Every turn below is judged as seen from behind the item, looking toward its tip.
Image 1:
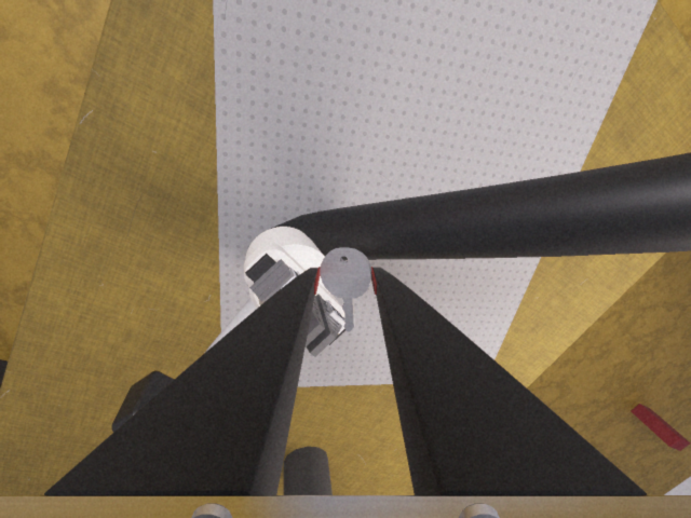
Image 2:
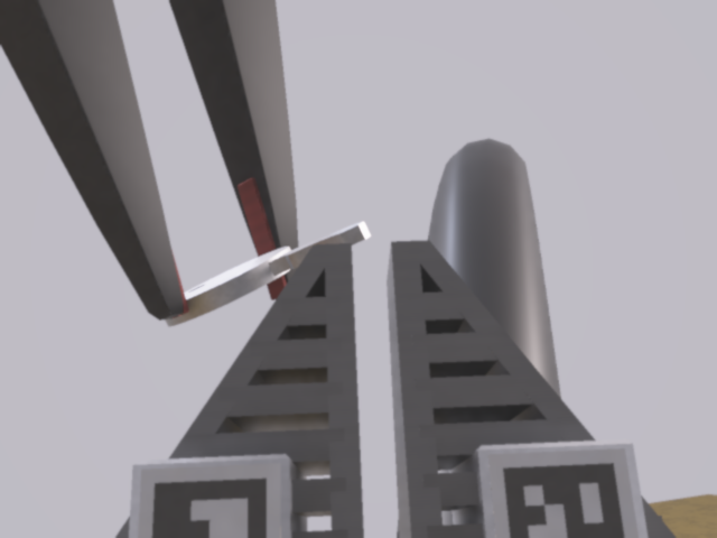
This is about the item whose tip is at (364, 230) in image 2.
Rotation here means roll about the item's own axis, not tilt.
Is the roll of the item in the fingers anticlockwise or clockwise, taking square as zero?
Clockwise
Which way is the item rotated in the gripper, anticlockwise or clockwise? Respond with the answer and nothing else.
Clockwise
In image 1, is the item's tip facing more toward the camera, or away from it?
Away
